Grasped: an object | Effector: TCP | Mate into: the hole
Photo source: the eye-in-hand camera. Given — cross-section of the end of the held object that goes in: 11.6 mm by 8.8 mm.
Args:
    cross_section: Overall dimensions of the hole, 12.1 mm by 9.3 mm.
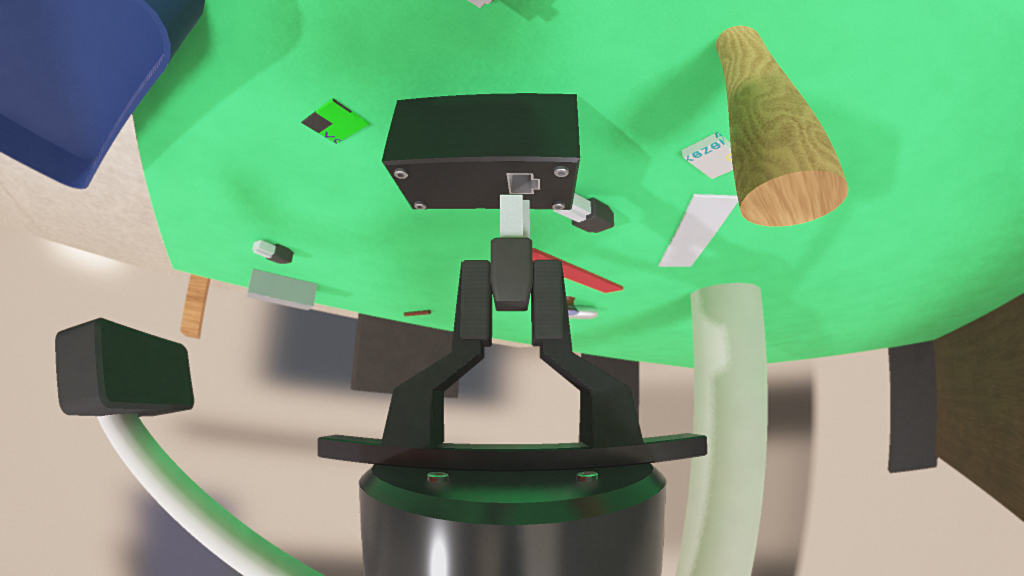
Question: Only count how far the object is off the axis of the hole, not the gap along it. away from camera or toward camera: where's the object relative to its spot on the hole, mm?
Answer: toward camera, 4.5 mm

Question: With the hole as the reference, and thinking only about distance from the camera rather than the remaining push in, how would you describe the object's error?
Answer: Closer to the camera than the target

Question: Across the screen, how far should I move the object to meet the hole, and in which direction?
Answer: 2.7 mm to the right

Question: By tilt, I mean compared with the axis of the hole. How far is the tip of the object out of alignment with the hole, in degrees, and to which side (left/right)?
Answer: 2.8 degrees, left

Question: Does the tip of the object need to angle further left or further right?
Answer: Further right

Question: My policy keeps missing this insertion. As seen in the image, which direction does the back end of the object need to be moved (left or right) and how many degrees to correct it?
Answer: Left, 2.8 degrees
